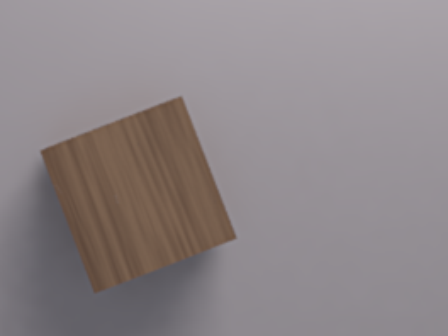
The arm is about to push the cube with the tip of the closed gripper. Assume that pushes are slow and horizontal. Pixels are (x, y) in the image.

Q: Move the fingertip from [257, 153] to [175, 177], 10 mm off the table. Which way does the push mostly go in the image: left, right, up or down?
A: left

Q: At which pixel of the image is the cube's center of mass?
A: [136, 190]

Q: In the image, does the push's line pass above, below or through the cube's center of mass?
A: Through it

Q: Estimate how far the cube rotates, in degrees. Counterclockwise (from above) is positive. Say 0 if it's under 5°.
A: 0
